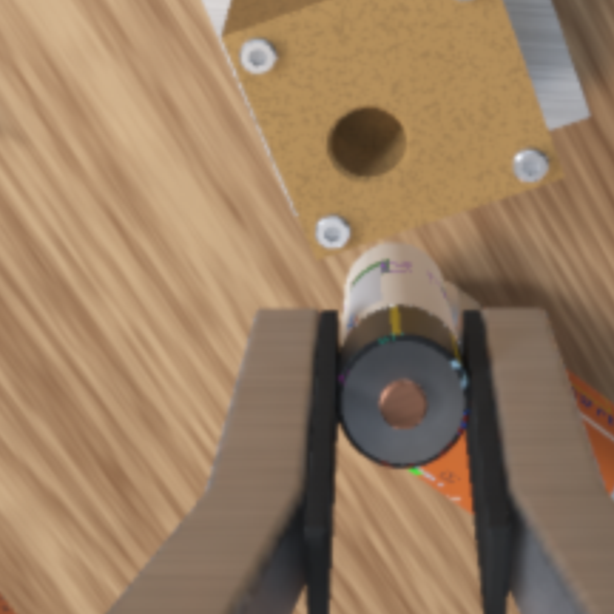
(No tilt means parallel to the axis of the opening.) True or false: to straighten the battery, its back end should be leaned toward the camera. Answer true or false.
false

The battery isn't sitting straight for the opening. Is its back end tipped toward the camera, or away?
Toward

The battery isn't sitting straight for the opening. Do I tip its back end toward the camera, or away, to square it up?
Away

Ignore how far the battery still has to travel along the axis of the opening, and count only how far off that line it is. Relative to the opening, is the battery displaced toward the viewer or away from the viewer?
Toward the viewer

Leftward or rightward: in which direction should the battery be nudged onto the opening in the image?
Leftward
